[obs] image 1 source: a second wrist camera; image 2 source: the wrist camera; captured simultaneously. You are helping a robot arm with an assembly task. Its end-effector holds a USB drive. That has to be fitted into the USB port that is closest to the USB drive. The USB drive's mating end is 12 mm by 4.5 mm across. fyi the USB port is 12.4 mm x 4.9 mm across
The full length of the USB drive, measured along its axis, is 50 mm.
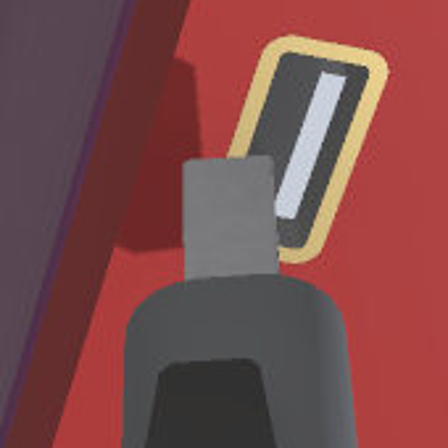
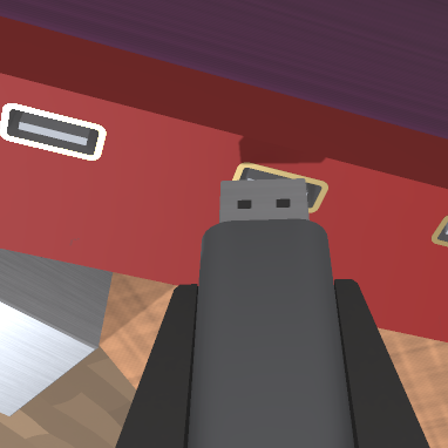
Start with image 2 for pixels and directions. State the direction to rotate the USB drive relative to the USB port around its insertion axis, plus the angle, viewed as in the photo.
clockwise, 20°

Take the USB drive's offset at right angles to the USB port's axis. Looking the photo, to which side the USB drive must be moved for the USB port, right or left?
Right

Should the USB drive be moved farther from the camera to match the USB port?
Yes

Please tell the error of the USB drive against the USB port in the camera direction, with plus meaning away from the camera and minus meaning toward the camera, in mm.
-3.6 mm

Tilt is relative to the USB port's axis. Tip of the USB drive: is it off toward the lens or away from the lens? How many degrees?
Away from the lens, 3°
